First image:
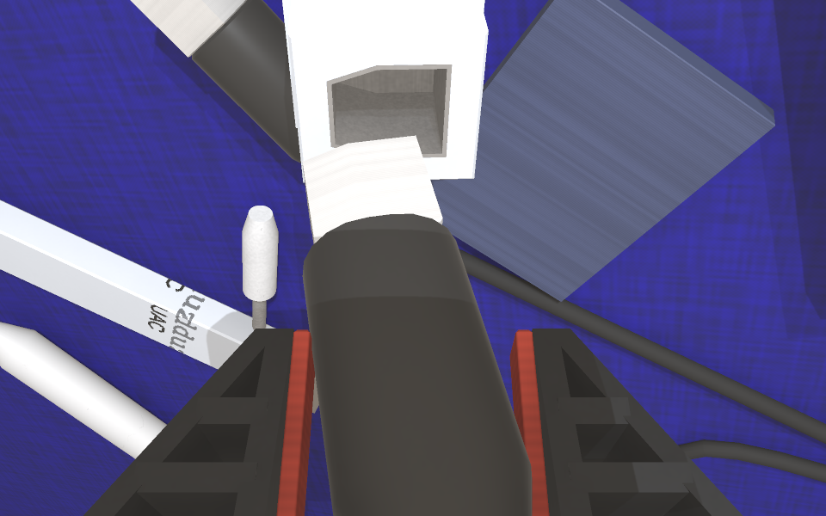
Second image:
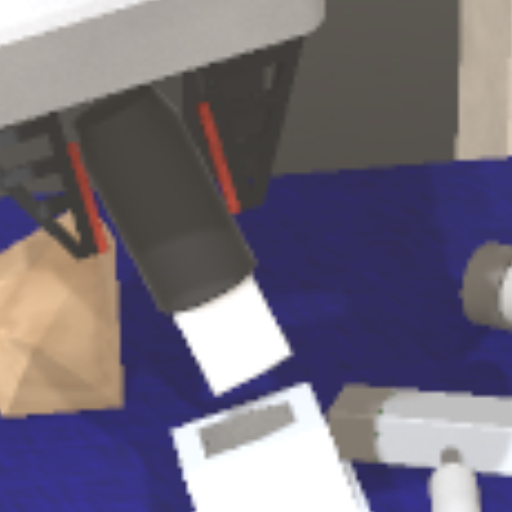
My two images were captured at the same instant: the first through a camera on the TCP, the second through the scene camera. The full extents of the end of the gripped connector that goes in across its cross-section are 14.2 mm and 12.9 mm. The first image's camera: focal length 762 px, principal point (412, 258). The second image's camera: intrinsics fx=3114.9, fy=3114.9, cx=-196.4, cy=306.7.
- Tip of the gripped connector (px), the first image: (361, 181)

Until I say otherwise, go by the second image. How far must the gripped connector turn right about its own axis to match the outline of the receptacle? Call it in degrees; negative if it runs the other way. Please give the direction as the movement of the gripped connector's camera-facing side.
-1
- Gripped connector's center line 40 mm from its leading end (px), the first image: (423, 453)

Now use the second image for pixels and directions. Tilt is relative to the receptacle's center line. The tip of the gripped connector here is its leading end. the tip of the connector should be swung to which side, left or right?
left

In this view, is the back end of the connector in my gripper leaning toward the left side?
Yes
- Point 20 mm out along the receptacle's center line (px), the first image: (395, 213)
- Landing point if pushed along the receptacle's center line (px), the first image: (360, 141)
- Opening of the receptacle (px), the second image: (247, 427)
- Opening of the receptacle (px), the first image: (389, 114)
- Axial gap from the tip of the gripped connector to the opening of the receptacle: 8.6 mm
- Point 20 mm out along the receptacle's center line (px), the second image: (208, 321)

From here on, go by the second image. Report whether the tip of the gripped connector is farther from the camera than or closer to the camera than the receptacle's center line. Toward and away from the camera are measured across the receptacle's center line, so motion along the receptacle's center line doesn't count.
Farther
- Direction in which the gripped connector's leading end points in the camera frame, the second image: [0.48, 0.85, 0.23]

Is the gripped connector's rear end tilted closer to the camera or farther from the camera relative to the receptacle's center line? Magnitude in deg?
Farther, 1°

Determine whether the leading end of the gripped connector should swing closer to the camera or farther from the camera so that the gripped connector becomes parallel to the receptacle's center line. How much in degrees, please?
Farther, 1°
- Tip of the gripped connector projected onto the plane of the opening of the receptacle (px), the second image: (266, 411)
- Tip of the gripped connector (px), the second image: (250, 365)
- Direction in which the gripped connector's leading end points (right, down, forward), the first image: [-0.19, -0.70, 0.68]

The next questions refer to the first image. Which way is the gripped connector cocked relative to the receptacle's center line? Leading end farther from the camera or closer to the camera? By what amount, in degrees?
Closer, 1°

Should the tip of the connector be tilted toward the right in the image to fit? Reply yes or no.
yes
